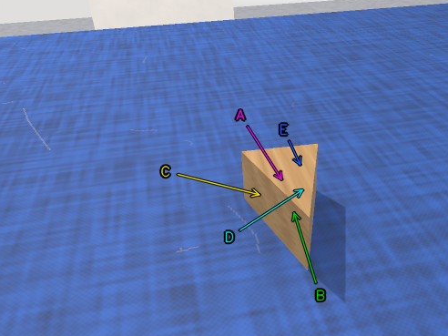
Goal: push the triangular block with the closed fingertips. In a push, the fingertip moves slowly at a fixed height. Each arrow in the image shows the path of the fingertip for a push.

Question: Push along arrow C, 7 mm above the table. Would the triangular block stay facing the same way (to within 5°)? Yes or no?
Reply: No
